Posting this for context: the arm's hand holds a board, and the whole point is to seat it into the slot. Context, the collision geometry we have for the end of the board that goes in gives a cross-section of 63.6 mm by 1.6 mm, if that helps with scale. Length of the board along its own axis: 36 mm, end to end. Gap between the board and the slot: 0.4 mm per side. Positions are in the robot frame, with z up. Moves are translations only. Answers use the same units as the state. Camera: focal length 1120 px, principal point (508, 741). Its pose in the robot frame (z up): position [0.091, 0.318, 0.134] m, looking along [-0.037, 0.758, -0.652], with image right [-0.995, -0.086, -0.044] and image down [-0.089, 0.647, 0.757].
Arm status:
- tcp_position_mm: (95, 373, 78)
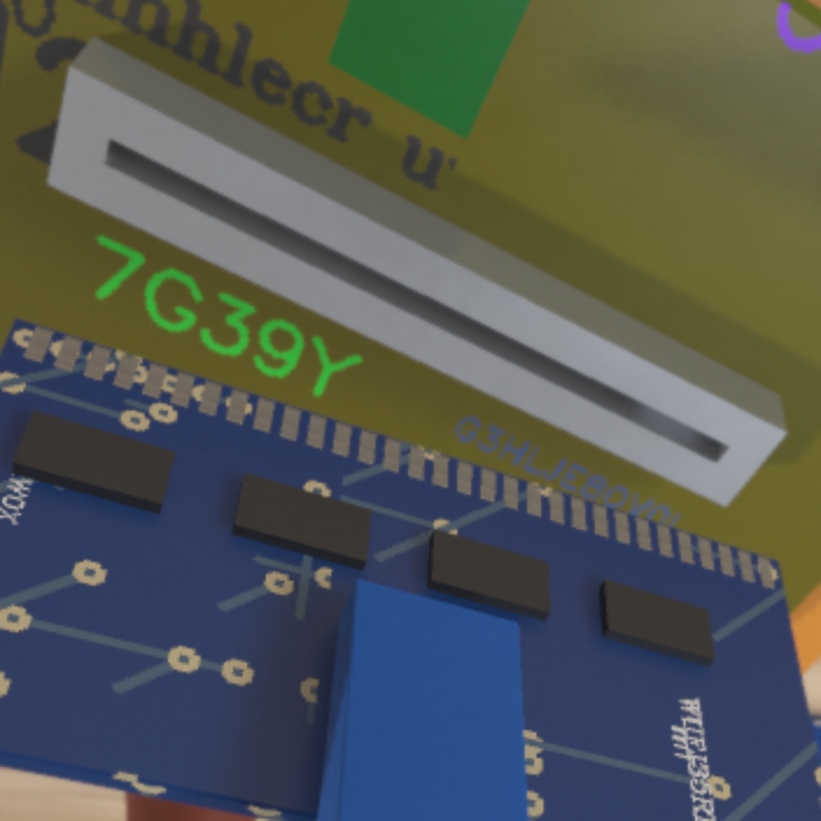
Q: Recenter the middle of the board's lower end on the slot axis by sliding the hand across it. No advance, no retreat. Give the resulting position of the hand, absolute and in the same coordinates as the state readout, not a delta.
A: (96, 375, 78)
